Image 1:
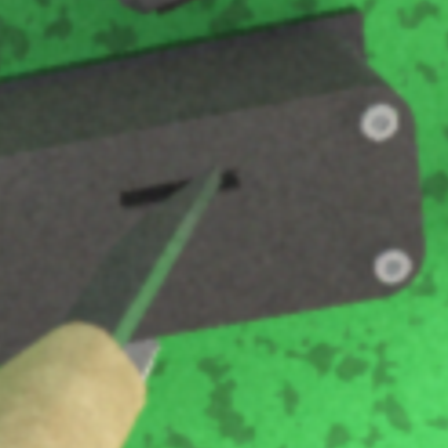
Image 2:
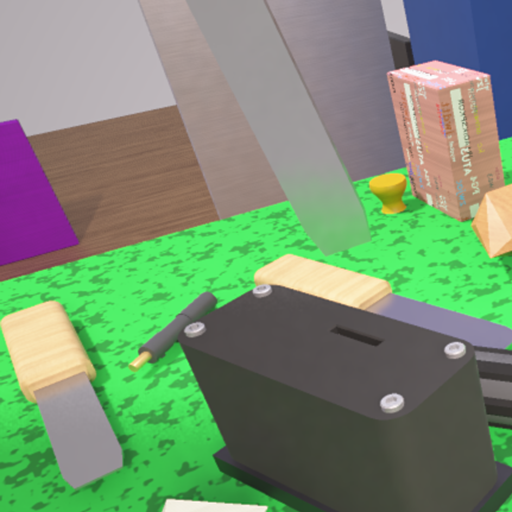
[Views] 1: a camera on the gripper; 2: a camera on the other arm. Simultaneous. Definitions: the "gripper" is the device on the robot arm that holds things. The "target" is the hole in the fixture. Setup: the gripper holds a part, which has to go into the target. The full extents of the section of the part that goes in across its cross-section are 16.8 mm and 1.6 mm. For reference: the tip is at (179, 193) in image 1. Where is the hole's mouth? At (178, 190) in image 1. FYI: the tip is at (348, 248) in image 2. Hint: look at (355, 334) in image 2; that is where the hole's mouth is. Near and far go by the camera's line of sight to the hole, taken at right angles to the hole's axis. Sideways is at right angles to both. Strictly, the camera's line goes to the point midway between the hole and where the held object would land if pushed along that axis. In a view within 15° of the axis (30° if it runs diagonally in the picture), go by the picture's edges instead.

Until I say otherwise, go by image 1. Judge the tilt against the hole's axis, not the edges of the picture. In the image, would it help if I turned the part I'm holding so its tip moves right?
No

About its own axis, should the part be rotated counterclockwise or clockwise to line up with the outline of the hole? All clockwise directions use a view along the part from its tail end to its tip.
clockwise

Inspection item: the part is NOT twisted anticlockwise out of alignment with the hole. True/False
False

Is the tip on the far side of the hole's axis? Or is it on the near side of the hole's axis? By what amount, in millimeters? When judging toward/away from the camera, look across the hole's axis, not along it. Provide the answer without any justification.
6 mm to the near side

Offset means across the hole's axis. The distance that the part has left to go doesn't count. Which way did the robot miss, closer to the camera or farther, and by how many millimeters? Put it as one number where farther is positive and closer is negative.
-6 mm
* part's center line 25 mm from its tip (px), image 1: (139, 256)
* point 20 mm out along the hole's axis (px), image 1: (192, 229)
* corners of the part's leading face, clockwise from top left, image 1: (141, 217), (215, 163), (219, 168), (145, 221)
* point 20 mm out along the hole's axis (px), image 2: (336, 269)
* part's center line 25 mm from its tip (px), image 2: (302, 155)
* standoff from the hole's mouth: 23 mm
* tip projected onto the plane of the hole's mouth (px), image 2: (369, 322)
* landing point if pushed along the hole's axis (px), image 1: (164, 152)

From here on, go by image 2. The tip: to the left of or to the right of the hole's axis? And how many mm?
4 mm right
